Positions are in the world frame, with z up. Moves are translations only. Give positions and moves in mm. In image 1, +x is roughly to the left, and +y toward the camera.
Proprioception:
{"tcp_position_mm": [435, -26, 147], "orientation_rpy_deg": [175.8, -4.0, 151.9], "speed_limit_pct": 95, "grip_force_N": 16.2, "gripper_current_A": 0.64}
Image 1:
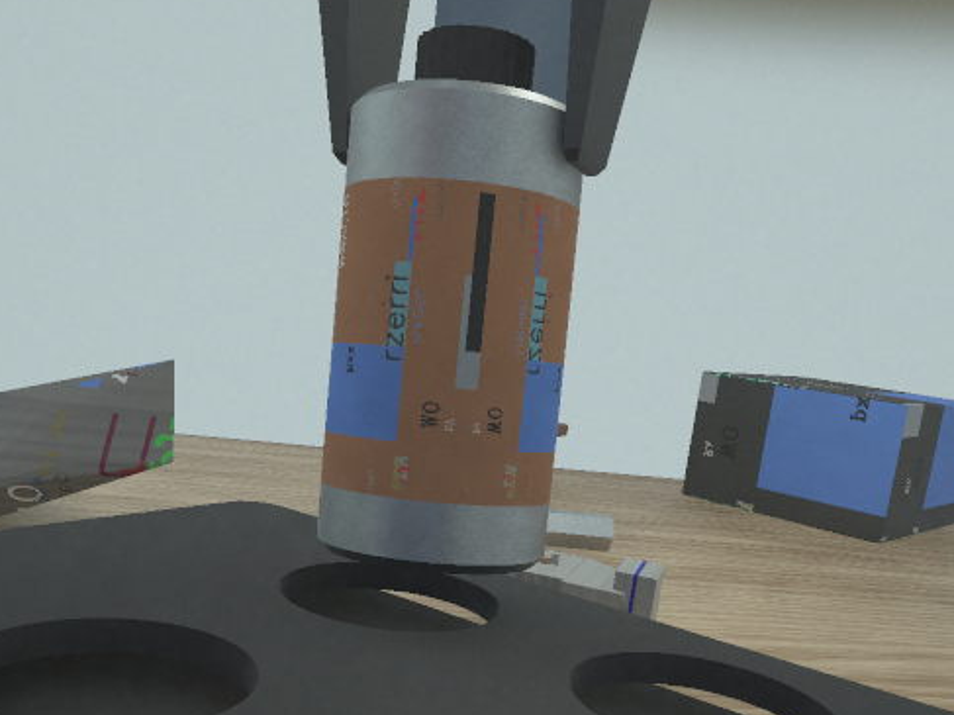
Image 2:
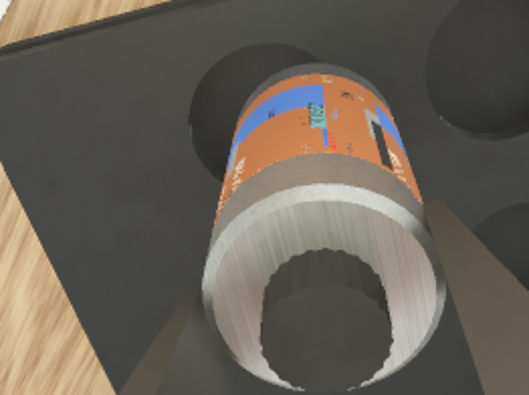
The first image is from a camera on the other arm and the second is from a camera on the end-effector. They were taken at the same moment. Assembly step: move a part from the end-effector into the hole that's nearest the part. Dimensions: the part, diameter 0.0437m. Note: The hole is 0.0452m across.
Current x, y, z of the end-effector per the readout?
[435, -26, 147]
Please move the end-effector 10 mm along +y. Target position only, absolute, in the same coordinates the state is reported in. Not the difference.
[435, -16, 147]
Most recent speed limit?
95%
